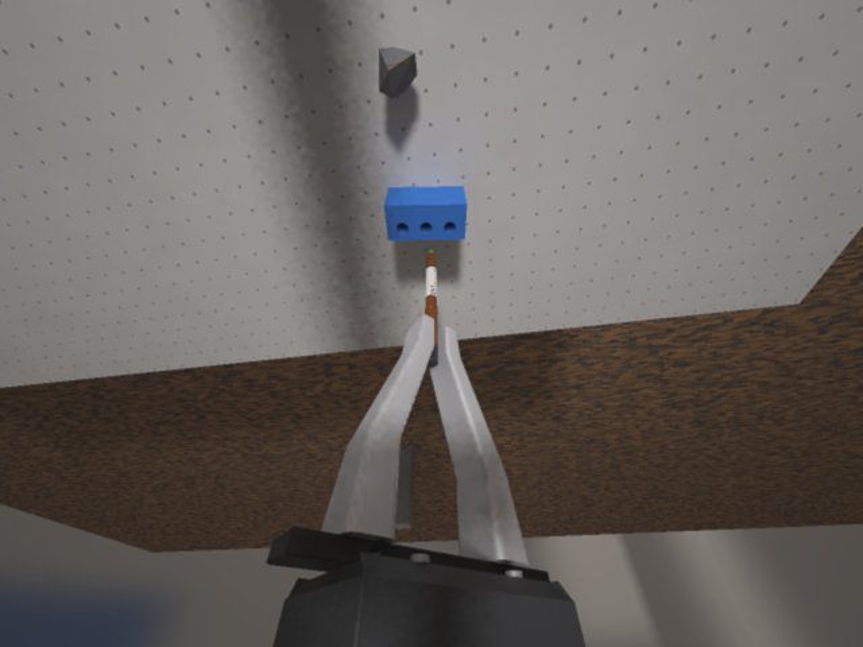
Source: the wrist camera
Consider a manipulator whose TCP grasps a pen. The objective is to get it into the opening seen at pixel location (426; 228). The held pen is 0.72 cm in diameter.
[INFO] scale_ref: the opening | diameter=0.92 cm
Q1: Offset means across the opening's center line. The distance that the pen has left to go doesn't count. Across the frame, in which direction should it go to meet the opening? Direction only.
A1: left
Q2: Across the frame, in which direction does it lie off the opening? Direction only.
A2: right
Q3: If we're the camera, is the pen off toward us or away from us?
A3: away from us
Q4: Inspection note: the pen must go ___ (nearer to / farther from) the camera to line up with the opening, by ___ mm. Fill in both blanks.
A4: Nearer to, 13.0 mm
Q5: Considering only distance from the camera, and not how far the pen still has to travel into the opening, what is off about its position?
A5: It is too far from the camera
